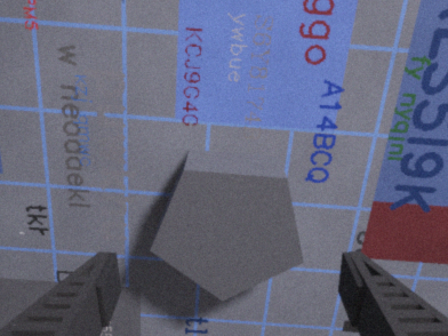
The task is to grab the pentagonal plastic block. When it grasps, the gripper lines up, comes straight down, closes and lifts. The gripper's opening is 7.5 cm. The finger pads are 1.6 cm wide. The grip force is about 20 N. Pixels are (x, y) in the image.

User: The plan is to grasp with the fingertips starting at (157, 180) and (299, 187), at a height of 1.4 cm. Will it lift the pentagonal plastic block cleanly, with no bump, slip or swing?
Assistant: Yes
